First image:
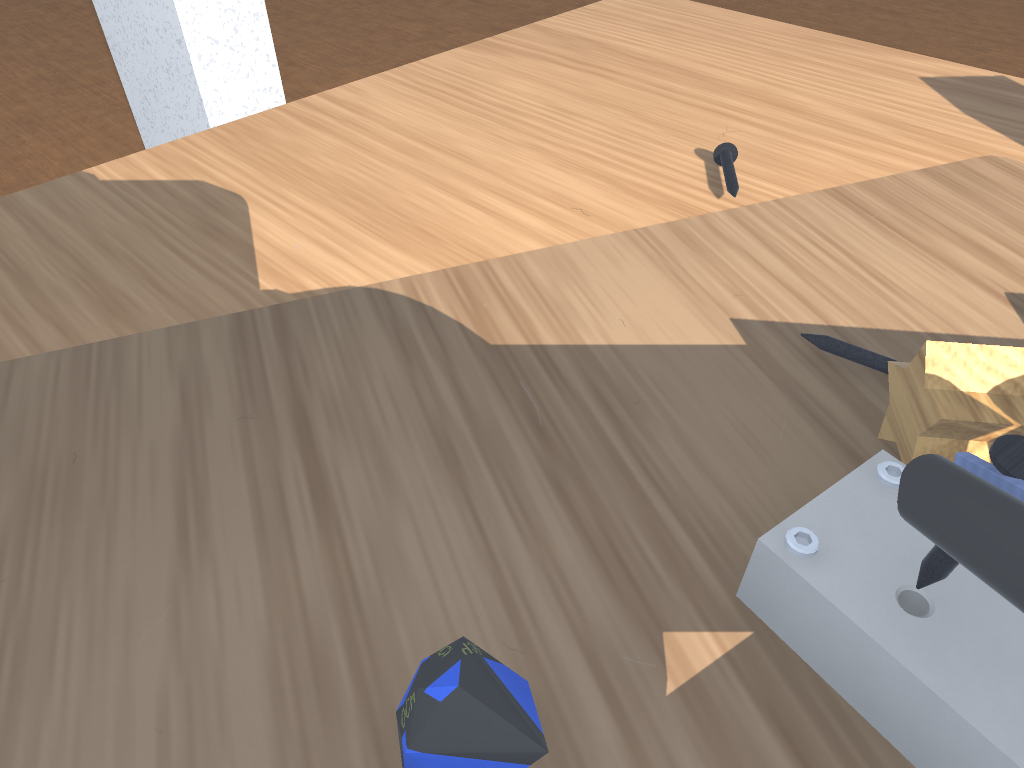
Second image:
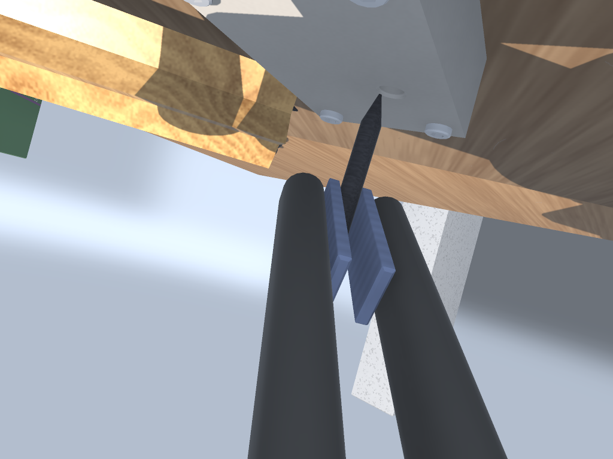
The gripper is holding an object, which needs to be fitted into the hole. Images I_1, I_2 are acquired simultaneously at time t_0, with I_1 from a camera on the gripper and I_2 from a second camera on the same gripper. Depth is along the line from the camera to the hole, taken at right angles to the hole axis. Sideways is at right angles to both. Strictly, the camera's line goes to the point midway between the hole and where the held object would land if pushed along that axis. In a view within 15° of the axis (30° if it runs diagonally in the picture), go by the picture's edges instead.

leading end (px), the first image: (917, 587)
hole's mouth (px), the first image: (915, 601)
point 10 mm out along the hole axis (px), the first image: (937, 569)
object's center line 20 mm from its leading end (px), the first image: (973, 523)
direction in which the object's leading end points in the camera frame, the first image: [-0.05, 0.71, 0.71]
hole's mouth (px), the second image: (391, 92)
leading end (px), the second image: (380, 94)
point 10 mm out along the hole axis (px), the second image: (378, 139)
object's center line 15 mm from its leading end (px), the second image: (359, 162)
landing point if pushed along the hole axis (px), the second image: (380, 93)
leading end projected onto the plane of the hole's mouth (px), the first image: (917, 588)
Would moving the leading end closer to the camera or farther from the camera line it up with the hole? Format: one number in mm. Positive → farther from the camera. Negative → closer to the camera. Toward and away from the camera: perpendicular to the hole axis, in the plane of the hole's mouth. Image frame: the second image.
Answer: -2
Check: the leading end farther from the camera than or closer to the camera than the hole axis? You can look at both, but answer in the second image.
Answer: farther
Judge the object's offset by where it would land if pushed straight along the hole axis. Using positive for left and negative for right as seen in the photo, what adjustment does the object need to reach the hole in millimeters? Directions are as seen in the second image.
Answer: -2 mm
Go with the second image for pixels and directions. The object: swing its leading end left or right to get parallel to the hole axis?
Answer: left
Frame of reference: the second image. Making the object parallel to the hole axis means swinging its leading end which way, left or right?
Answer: left
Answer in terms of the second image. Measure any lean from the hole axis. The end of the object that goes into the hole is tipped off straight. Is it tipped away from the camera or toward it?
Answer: away
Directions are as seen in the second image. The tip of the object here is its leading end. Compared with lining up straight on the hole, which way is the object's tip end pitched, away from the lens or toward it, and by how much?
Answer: Away from the lens, 3°
